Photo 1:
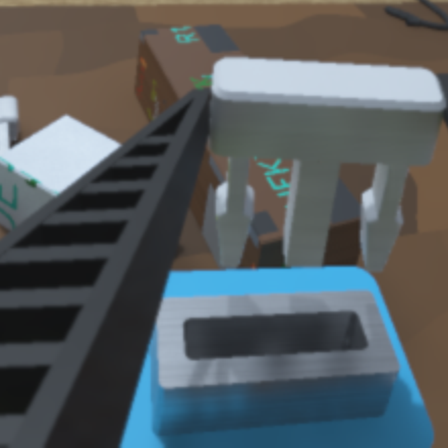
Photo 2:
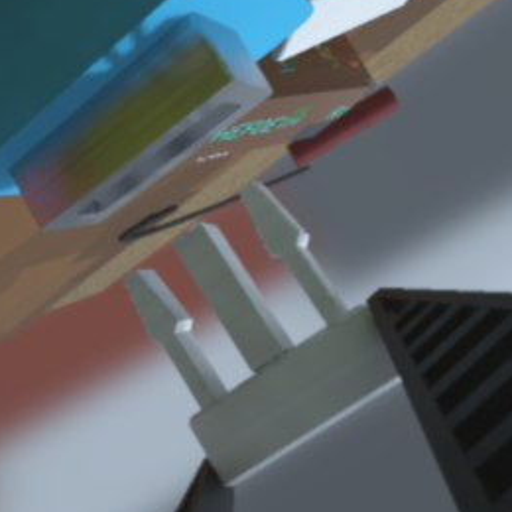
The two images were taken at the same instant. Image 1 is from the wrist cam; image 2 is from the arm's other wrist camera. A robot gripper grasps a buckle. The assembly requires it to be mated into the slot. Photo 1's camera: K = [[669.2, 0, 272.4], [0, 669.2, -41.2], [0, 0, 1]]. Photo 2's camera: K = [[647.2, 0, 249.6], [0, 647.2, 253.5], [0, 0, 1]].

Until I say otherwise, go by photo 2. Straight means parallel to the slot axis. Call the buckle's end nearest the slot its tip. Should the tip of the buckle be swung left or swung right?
It should be swung right.
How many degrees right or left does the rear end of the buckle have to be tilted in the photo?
2° left.
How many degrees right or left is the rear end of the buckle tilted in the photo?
2° right.
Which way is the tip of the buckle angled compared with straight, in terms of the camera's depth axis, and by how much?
Away from the camera, 7°
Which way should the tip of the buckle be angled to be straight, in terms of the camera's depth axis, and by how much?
Toward the camera, 7°
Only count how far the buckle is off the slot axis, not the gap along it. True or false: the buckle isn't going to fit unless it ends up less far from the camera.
True
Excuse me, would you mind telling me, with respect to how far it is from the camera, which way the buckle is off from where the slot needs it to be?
Too far from the camera
